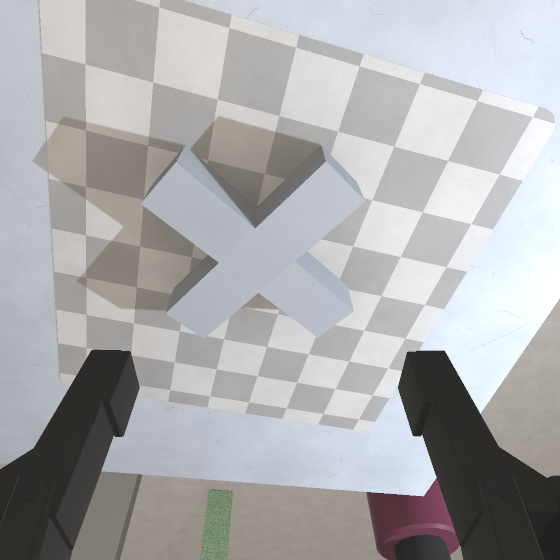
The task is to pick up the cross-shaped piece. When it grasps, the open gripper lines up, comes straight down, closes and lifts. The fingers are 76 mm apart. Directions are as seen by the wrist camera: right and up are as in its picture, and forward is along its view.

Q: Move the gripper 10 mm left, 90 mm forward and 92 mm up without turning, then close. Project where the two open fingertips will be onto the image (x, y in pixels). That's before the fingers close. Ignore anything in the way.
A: [177, 145] and [330, 147]

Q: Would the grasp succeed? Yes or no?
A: No

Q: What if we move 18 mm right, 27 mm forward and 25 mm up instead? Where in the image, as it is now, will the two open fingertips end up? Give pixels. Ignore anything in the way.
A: [213, 280] and [429, 282]

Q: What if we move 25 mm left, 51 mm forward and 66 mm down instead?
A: [116, 506] and [304, 505]
